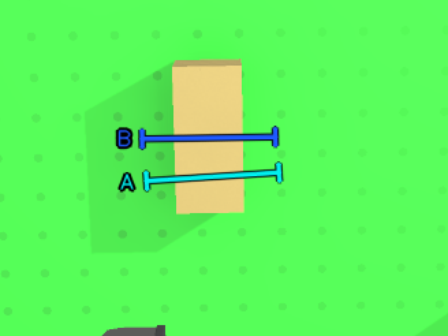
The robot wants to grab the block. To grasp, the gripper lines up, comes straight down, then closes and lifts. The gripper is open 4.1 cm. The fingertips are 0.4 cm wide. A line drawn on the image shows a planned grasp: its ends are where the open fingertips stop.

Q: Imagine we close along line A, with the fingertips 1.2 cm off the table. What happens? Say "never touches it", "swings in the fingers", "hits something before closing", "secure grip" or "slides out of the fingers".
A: secure grip
